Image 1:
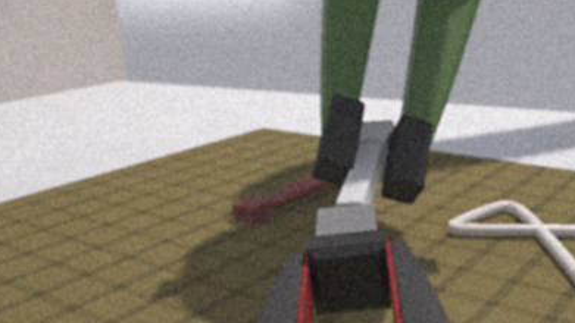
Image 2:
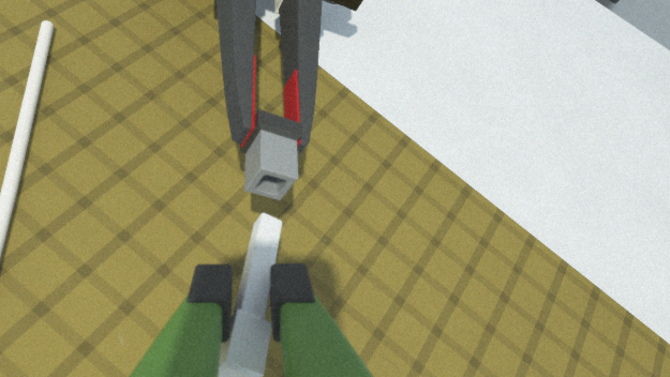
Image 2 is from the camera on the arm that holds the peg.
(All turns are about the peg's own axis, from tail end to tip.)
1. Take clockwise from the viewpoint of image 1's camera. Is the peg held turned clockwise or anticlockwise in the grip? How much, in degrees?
anticlockwise, 25°

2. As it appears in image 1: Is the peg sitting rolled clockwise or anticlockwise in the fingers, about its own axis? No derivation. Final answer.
anticlockwise

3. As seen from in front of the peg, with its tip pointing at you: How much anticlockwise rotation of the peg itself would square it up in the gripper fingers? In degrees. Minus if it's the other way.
-25
